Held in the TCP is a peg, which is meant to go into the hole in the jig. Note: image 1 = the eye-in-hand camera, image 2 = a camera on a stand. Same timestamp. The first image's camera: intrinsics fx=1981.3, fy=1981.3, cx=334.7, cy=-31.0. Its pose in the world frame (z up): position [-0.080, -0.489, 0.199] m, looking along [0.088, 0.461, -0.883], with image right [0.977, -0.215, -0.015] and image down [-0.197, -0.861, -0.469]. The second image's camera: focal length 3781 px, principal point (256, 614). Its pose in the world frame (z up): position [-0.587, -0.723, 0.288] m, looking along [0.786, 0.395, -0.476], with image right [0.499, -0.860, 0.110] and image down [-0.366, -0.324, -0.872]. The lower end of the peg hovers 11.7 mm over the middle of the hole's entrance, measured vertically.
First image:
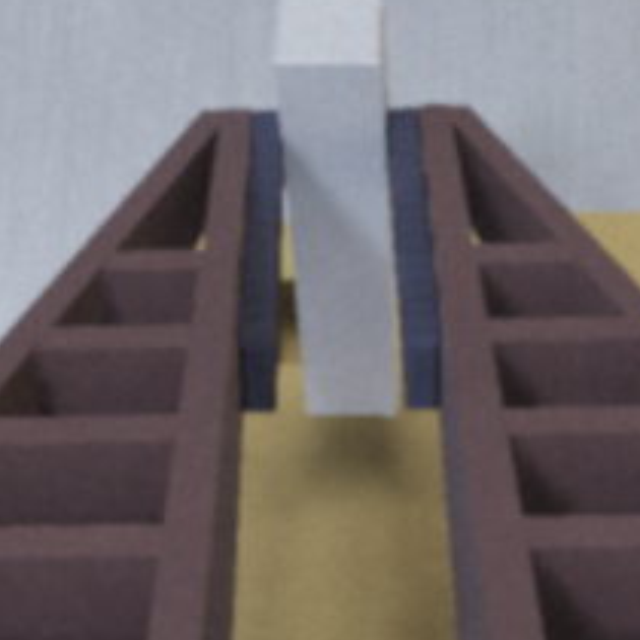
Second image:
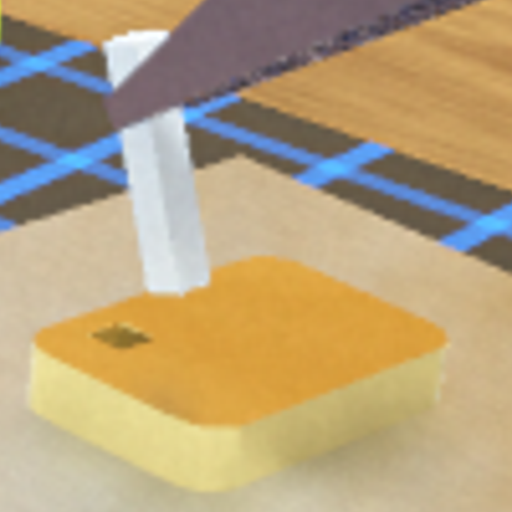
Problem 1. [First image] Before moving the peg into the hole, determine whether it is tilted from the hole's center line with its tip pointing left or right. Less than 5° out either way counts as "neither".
neither
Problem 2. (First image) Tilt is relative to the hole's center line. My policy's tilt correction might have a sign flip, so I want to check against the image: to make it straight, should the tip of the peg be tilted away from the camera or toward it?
The tip should be tilted away from the camera.
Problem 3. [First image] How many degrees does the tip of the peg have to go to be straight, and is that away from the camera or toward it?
20°, away from the camera
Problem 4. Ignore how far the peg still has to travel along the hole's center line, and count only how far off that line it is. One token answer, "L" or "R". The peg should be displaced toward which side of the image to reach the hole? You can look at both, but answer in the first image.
L
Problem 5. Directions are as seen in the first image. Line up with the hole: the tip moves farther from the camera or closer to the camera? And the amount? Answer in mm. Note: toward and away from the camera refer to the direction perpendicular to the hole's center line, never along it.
farther, 9.5 mm
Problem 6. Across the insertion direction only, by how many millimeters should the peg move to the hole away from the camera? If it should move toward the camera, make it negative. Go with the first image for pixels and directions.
+9.5 mm
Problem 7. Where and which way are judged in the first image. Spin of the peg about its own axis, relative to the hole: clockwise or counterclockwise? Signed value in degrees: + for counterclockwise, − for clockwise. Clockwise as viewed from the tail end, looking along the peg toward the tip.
-3
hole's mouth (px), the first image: (320, 319)
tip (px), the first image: (353, 380)
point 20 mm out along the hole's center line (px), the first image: (315, 245)
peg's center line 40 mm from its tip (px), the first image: (331, 54)
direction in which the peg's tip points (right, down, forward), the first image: [0.05, 0.74, 0.67]
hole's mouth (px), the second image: (121, 336)
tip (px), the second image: (179, 288)
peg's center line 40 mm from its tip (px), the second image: (139, 55)
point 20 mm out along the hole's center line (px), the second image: (132, 228)
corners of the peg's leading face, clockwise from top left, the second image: (148, 293), (180, 281), (211, 283), (179, 295)
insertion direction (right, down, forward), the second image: [-0.11, 0.87, 0.48]
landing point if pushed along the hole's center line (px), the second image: (172, 351)
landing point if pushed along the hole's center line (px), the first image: (354, 416)
